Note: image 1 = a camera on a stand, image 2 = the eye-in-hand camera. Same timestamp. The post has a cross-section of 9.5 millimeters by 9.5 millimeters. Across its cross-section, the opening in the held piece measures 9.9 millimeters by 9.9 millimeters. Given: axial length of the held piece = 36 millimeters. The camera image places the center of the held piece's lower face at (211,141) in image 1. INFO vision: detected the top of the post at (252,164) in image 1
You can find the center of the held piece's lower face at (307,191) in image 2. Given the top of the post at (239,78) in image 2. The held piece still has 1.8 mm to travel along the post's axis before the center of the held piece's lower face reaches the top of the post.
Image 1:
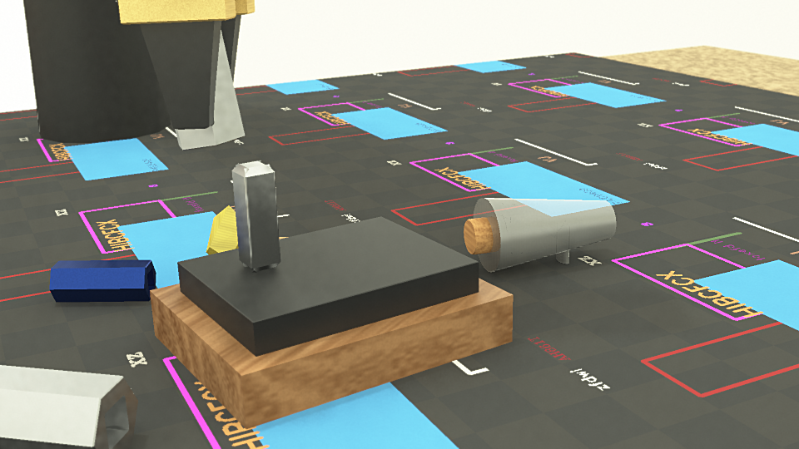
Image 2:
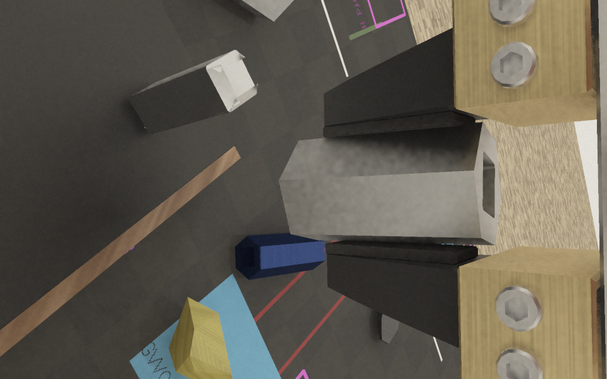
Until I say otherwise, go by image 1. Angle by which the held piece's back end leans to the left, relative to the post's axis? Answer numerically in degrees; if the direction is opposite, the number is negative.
+8
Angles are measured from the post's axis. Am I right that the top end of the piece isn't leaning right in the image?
Yes
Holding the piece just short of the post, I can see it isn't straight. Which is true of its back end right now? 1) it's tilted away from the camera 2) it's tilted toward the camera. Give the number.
1
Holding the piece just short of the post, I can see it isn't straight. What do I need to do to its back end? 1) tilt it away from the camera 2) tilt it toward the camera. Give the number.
2
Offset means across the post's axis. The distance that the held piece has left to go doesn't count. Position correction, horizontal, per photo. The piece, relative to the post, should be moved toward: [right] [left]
Right
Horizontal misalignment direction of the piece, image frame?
left
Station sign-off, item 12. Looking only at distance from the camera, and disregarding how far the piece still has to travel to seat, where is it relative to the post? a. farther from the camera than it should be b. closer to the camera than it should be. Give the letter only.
a
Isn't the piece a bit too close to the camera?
No
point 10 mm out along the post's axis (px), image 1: (250,130)
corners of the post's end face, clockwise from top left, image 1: (234,163), (259,159), (270,165), (245,169)
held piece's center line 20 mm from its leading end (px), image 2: (397,188)
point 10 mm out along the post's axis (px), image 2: (277,65)
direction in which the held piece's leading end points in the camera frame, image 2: [-0.85, 0.03, 0.52]
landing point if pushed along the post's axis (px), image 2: (301,192)
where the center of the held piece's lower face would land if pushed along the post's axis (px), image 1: (212,147)
